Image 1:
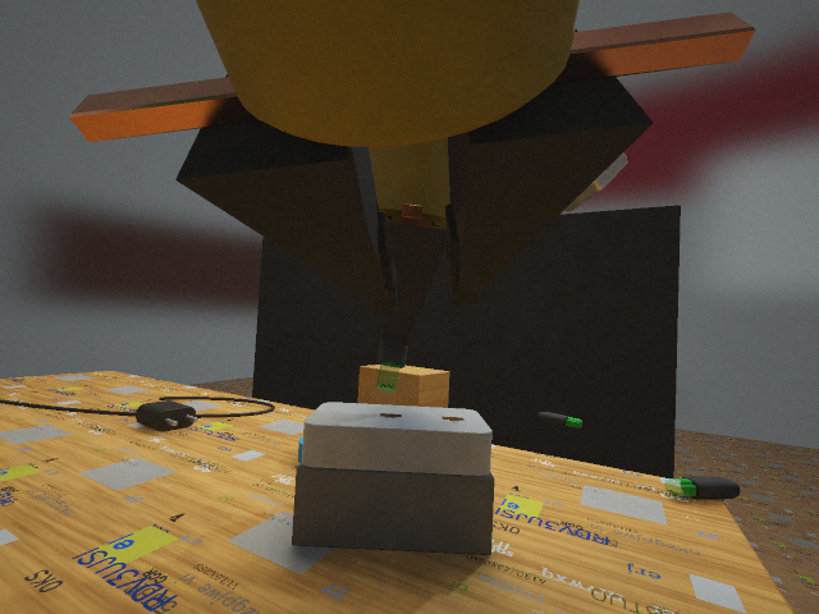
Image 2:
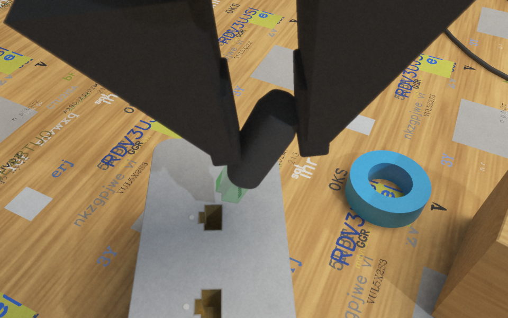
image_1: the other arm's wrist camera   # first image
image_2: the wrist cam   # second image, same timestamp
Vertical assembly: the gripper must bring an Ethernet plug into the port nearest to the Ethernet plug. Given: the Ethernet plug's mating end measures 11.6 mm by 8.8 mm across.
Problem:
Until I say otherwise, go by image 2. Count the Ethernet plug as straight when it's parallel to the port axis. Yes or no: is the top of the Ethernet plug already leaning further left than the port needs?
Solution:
no

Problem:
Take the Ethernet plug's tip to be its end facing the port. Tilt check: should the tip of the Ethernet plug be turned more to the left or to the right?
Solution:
right

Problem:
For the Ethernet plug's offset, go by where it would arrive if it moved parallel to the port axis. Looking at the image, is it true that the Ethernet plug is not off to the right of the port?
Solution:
No

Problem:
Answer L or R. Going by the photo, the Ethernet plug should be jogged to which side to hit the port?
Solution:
L

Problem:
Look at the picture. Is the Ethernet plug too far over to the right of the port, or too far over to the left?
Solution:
right

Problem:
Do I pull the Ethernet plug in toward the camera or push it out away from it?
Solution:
Pull it in toward the camera, 3 mm.

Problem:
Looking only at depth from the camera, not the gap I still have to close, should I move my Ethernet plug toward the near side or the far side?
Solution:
Toward the near side.

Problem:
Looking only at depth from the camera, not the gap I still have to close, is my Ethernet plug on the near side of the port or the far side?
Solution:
It's on the far side.

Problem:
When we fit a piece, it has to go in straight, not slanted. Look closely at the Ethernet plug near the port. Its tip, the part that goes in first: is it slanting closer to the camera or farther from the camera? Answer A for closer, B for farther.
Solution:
B
